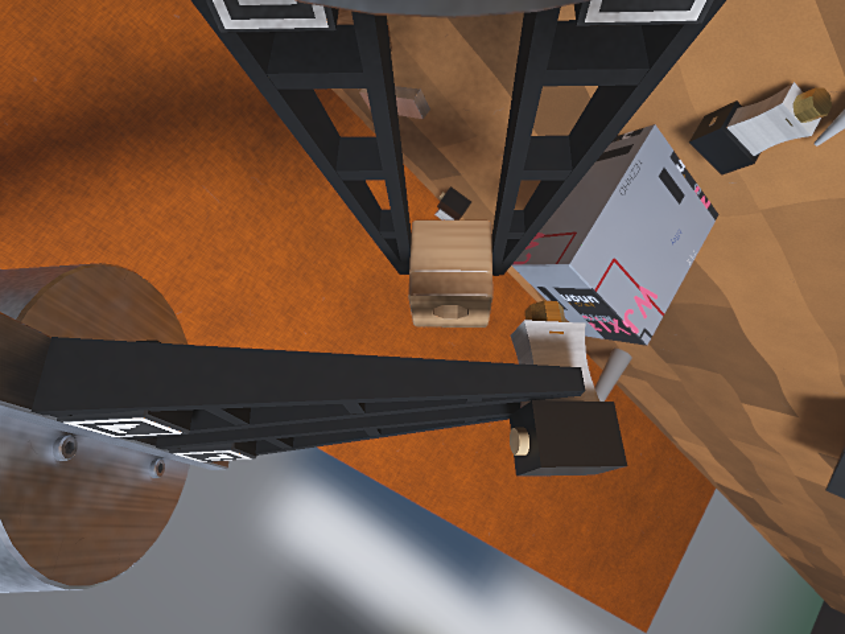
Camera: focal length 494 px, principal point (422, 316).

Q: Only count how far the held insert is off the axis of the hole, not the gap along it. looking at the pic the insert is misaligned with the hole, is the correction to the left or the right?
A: to the left
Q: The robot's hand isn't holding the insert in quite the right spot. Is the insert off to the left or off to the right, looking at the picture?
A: It's off to the right.
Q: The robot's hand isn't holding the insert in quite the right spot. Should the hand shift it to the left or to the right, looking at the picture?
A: It should shift it to the left.
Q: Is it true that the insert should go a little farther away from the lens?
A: Yes
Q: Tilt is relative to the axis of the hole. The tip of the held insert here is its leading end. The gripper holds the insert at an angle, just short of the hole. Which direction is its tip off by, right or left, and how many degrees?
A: Left, 5 degrees
